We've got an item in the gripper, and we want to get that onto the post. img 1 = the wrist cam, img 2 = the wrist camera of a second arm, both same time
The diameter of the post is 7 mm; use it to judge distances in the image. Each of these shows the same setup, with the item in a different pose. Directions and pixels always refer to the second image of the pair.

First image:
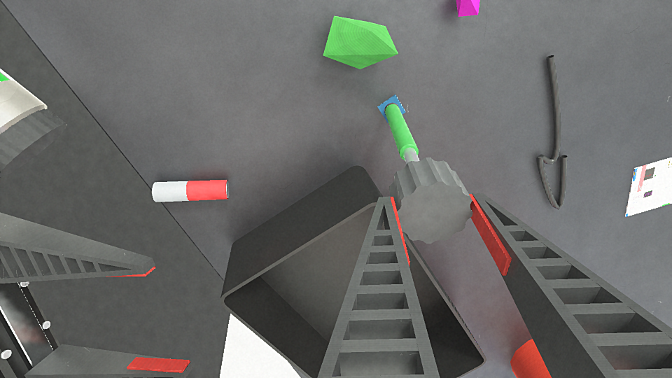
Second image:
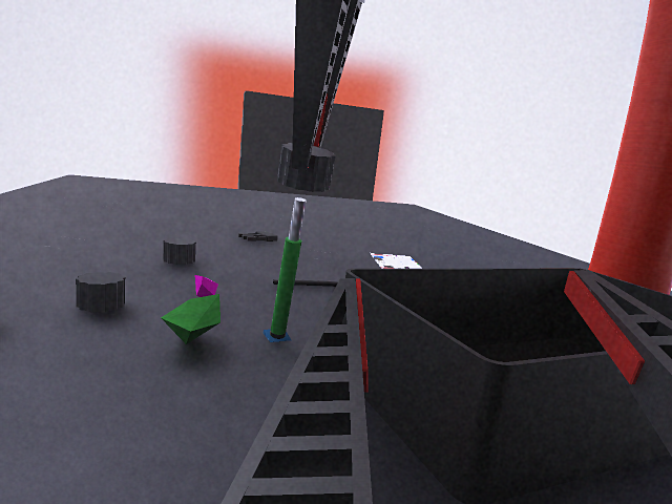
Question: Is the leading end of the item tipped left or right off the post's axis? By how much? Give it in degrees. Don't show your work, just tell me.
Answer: 0°
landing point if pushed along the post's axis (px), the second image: (300, 199)

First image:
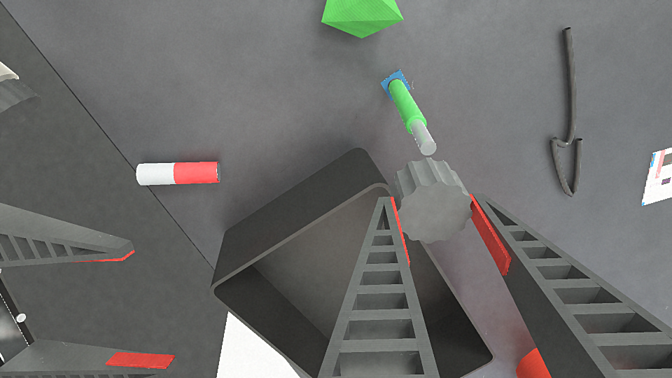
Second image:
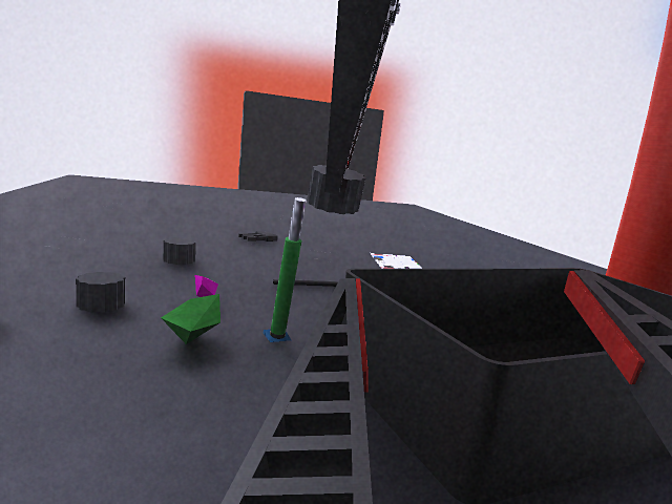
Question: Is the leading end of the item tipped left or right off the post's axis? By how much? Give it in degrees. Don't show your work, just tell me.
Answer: 0°
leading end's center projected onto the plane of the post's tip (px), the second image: (332, 206)

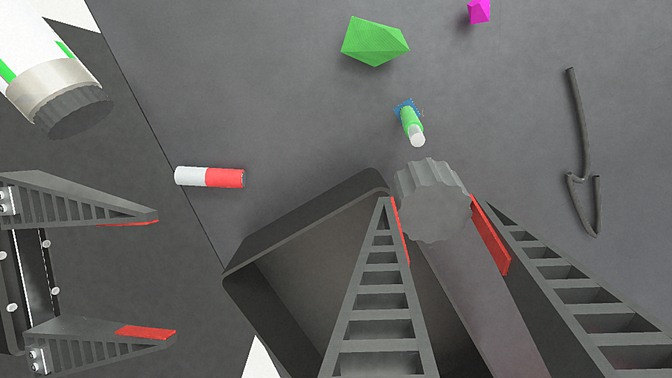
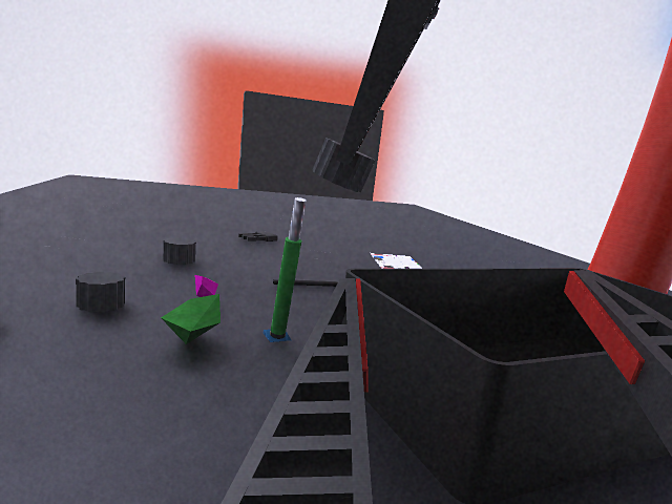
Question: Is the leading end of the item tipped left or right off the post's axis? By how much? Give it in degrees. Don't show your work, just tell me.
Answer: left, 13°
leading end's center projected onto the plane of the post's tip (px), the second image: (331, 205)
